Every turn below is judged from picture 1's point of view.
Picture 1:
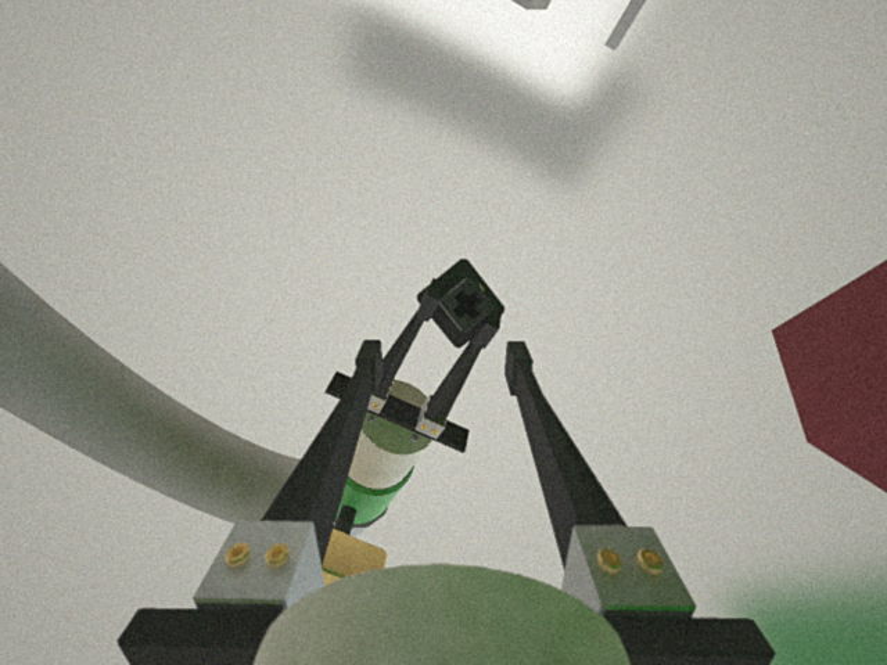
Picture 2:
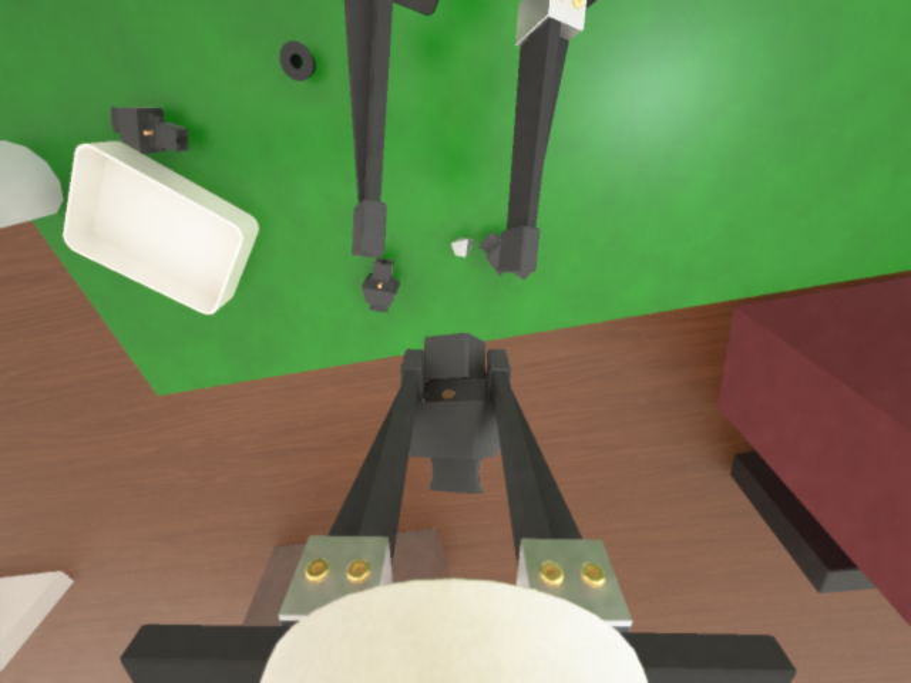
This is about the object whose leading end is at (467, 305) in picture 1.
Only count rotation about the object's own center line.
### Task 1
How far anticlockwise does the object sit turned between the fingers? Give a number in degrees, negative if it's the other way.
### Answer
-26
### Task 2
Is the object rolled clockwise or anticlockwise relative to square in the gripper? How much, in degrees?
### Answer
Clockwise, 26°
